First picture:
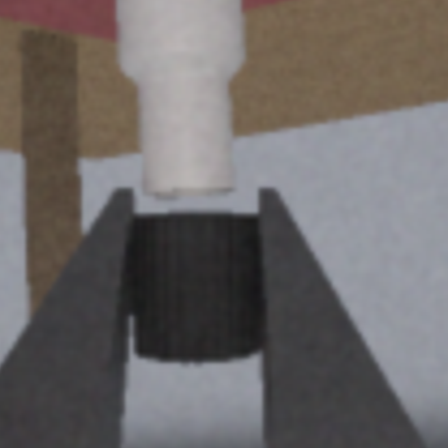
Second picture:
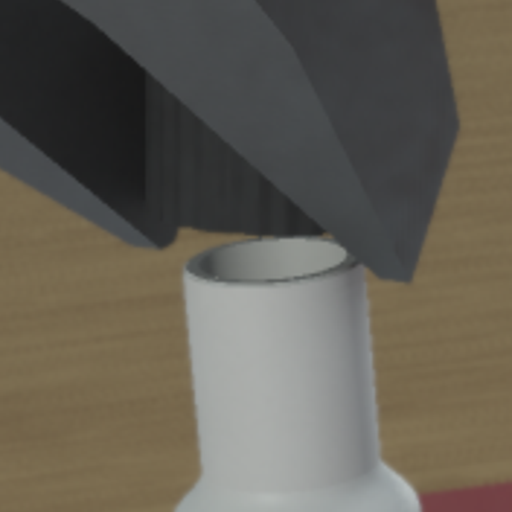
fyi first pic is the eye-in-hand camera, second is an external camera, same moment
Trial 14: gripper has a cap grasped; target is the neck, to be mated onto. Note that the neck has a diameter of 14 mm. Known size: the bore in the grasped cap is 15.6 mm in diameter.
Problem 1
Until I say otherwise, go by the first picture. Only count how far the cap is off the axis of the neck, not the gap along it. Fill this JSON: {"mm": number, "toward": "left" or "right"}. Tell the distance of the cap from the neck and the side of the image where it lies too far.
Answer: {"mm": 1, "toward": "right"}

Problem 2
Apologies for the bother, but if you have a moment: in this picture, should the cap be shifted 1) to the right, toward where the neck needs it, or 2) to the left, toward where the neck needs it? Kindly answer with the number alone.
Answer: 2

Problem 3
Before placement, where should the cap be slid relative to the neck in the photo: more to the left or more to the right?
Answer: It should be slid more to the left.

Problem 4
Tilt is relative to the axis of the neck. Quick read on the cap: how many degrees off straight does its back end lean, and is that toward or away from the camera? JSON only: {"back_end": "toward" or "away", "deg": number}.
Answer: {"back_end": "away", "deg": 7}

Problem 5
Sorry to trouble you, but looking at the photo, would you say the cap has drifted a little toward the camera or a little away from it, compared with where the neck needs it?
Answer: away

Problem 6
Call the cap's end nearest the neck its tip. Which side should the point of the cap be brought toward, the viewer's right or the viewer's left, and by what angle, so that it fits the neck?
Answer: The viewer's left, 3°
